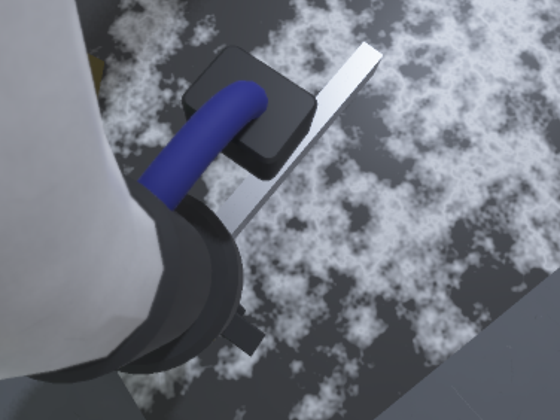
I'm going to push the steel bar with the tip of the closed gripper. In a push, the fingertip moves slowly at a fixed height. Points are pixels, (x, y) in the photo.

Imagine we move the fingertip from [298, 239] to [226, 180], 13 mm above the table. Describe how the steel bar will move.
It slides, and turns clockwise by about 25° (seen from above).

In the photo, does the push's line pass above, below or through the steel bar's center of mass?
Below it

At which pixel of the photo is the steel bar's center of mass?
[292, 147]

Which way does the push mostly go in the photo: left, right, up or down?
left
